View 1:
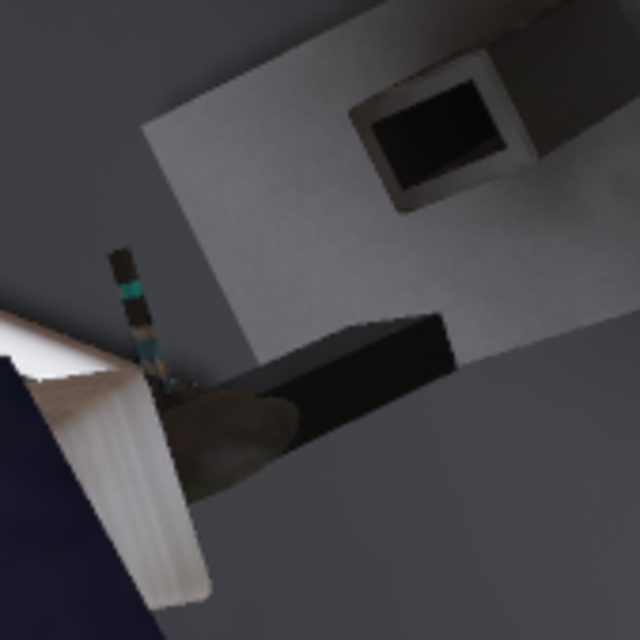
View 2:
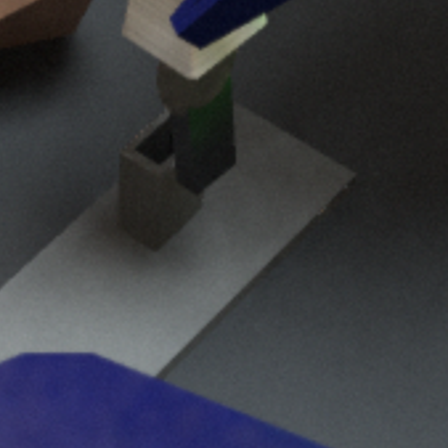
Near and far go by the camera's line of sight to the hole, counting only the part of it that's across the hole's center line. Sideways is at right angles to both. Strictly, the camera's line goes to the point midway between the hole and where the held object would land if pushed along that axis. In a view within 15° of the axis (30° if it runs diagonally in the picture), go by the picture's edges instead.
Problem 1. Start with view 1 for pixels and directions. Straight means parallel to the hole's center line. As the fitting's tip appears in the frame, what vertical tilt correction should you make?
Tip tilted up

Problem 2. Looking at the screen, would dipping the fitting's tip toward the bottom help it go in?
No

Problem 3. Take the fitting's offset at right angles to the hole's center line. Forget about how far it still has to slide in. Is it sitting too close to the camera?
No

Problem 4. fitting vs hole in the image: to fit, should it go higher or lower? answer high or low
high

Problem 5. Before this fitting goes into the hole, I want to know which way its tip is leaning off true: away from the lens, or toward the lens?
Toward the lens

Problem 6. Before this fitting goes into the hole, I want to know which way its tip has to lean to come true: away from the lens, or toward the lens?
Away from the lens

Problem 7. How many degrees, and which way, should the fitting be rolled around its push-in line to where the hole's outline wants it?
7° counterclockwise.

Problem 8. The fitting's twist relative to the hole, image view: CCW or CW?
CW
